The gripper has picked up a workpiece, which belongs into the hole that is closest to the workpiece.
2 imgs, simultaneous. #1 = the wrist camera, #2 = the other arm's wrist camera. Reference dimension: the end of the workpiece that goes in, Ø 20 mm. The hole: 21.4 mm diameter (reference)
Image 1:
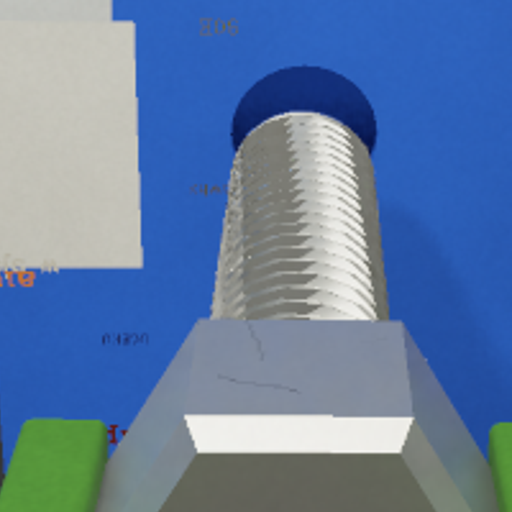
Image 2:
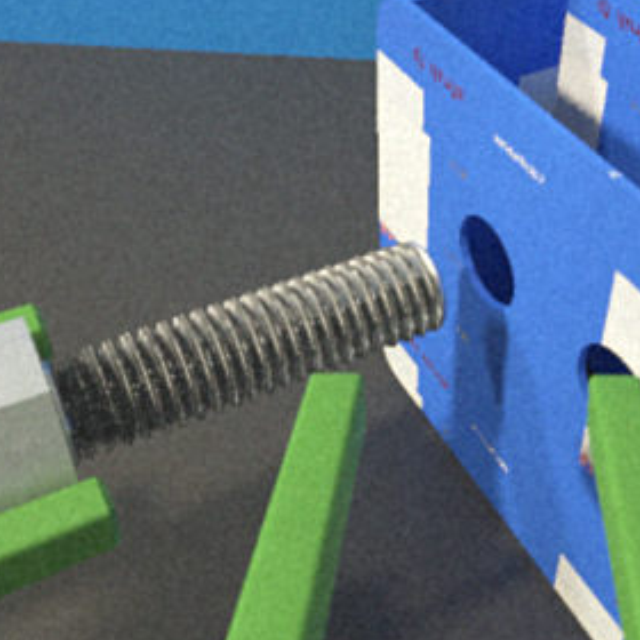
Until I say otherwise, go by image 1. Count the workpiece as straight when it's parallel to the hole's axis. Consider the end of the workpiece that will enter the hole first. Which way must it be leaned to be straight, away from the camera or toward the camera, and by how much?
Toward the camera, 2°

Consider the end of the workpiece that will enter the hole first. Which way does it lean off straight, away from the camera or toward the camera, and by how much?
Away from the camera, 2°

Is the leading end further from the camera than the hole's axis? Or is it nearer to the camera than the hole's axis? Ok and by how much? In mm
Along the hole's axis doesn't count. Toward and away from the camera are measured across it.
0.1 mm nearer

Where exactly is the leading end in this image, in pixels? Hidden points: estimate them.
(302, 175)

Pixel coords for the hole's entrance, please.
(304, 134)

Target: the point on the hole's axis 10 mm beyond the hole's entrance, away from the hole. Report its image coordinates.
(305, 162)

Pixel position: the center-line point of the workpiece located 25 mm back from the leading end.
(301, 254)

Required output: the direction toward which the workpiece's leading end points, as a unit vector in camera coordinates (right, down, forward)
[-0.02, -0.36, 0.93]

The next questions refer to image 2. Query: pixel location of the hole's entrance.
(486, 262)

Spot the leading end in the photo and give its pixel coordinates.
(424, 284)

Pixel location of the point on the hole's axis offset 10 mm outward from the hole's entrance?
(445, 278)

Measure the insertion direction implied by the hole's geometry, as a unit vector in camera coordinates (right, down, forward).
[0.82, -0.30, 0.48]

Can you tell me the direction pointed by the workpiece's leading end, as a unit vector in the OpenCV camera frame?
[0.83, -0.27, 0.48]

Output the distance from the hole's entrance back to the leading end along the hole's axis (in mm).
14.8

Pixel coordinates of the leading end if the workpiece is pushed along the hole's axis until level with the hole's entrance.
(484, 260)

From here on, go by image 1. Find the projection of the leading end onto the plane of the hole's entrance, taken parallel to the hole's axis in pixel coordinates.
(300, 134)

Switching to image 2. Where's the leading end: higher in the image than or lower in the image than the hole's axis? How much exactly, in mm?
0.4 mm higher

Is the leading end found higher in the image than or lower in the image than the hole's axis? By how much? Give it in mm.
0.4 mm higher
